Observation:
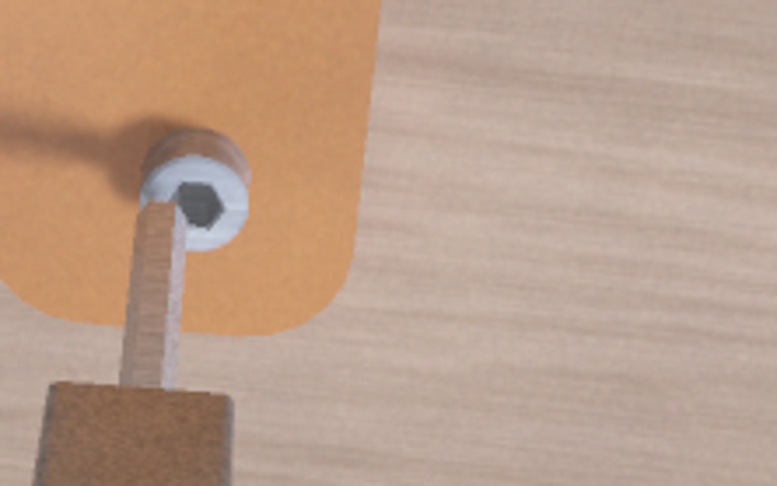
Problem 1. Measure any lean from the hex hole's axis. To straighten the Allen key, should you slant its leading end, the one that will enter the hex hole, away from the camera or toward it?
away
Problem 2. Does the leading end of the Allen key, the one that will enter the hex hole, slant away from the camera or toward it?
toward
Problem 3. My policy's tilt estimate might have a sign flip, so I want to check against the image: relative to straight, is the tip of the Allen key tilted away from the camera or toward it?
The tip is tilted toward the camera.
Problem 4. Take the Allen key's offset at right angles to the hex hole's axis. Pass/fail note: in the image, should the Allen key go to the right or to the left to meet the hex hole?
To the right
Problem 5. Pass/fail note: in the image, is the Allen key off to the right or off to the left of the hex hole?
Off to the left
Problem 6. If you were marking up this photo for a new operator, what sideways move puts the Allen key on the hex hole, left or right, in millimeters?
Right, 2.8 mm
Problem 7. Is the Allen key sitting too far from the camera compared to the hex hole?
No
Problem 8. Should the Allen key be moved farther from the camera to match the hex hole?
Yes
